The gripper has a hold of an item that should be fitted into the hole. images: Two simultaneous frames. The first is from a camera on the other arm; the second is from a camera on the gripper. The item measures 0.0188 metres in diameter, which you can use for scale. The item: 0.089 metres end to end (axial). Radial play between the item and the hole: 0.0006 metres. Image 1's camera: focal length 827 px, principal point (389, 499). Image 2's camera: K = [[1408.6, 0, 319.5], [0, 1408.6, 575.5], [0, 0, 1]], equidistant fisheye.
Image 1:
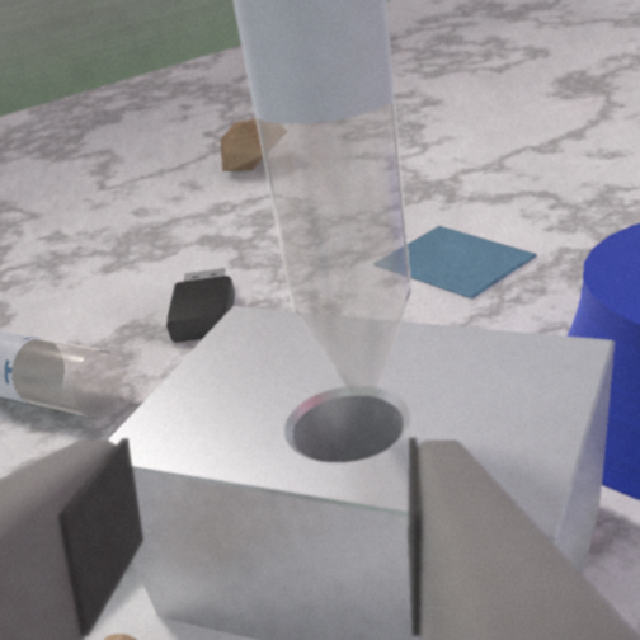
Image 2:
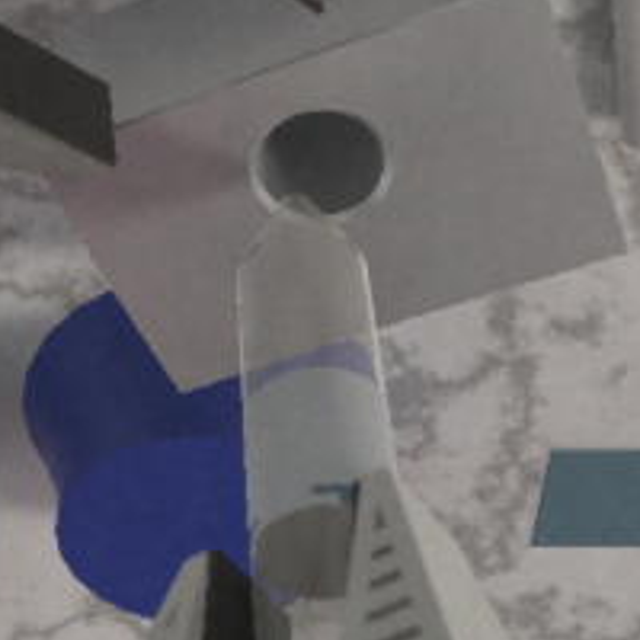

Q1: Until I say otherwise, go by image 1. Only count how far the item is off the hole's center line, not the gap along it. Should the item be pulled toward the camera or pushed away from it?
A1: pushed
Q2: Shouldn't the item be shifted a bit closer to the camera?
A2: No
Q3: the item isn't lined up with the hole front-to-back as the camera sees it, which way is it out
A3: forward, toward the camera
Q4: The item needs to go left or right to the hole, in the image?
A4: Left
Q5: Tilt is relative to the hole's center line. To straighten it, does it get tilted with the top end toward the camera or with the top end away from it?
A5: Top toward
